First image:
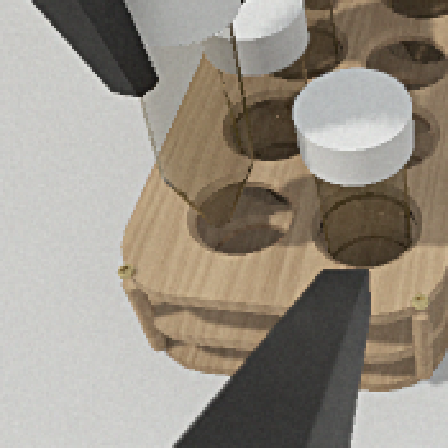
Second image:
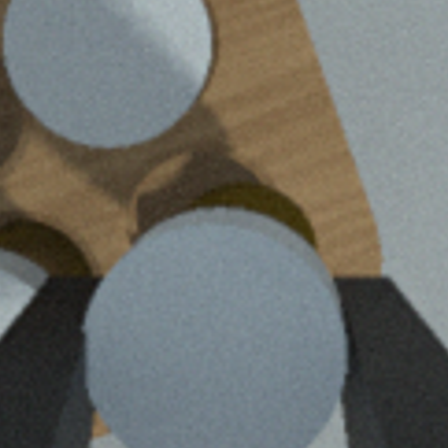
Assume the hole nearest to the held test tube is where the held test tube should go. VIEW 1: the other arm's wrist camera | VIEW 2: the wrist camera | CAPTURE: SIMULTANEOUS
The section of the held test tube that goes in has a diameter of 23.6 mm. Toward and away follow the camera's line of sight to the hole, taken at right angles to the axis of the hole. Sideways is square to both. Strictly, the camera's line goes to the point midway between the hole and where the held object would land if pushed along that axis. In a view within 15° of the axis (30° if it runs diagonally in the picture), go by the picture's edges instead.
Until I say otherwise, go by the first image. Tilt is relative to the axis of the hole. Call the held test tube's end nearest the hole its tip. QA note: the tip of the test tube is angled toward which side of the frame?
Left
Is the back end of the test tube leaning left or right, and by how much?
Right, 3°
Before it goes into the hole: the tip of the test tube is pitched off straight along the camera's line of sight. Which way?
Toward the lens
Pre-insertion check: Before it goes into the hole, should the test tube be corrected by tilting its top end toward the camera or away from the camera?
Its top end should be tilted 3° toward the camera.
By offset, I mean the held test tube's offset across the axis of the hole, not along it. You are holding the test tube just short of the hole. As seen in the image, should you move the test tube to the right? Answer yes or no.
Yes
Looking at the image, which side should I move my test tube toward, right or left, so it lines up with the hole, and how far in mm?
Right, 7 mm
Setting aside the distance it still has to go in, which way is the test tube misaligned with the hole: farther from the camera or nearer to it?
Nearer
